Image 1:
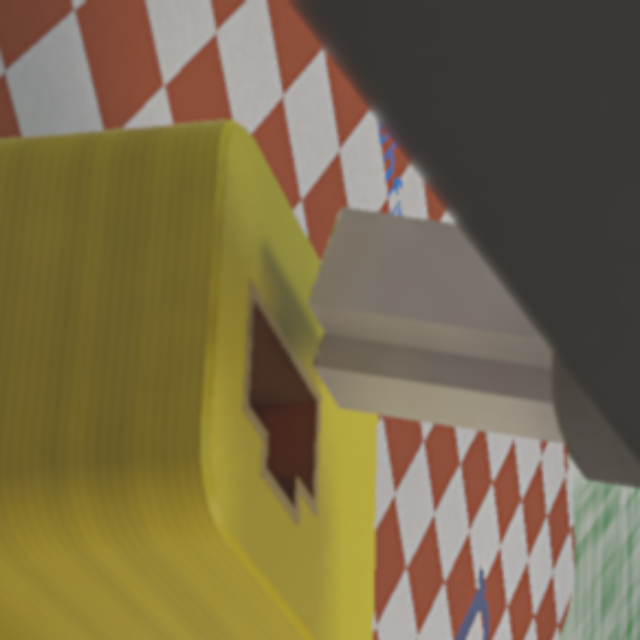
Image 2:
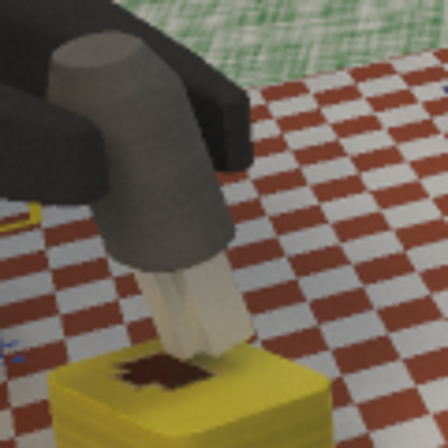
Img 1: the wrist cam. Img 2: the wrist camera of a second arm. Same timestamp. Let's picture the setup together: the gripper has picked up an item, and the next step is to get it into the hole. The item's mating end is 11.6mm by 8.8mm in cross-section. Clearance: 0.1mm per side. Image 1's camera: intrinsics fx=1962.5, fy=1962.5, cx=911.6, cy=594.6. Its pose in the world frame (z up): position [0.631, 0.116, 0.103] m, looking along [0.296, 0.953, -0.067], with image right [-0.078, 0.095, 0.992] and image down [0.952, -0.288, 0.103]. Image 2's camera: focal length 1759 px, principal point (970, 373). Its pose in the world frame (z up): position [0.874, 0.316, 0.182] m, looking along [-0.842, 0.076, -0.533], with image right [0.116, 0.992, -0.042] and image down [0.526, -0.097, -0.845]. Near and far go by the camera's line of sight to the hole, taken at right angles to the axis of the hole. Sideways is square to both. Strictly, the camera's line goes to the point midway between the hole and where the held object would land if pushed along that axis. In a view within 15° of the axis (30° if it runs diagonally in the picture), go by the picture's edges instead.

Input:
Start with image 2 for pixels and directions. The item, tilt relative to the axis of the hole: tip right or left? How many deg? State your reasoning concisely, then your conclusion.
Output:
Tip at (210, 335)
30 mm back along its center line: (134, 144)
If it were straight, that would be at (190, 126)
The difference has a component of 56.9 px left
At about 8.35 px/mm, that's 56.9 / 8.35 = 6.8 mm
Its back end leans asin(6.8 / 30) = 13° that way, so its tip points right
Final answer: Right, 13 deg
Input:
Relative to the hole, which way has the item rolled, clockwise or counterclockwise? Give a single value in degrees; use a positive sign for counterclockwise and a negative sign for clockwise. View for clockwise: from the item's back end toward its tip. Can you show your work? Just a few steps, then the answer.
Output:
Across its tip, its midline runs from (183, 351) to (236, 320)
Matched to the hole, that would run from (183, 351) to (236, 320)
So it's rolled about 0°
Final answer: 0
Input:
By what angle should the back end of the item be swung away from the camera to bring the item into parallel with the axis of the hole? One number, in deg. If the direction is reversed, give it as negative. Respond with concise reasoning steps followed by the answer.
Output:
If it were straight, the item would be seen about 69° from end-on
It's seen about 61° from end-on
Its back end leans 69 - 61 = 8° toward the camera, so its tip points away from the camera
Final answer: 8
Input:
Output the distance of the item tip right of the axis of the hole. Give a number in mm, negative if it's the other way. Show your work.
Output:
Tip at (210, 335), hole at (166, 370)
Gap along the axis ≈ 3.4 mm
Pushed straight in, it lands at (212, 358)
Its miss has a component of 47.3 px right
Scale that way ≈ 7.87 px/mm
Offset = 47.3 / 7.87 = 6.0 mm
Final answer: 6.0
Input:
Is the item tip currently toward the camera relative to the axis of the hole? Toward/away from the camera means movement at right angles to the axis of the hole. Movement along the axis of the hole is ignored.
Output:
No
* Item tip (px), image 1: (350, 307)
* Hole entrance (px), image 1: (284, 402)
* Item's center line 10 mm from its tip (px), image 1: (511, 332)
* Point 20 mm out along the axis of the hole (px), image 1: (627, 372)
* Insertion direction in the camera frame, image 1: [-1.00, 0.09, -0.02]
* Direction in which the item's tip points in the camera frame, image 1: [-0.98, -0.16, 0.09]
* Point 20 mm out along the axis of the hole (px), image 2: (151, 231)
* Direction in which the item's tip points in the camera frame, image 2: [0.08, 0.81, 0.58]
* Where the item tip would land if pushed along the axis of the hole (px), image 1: (292, 312)
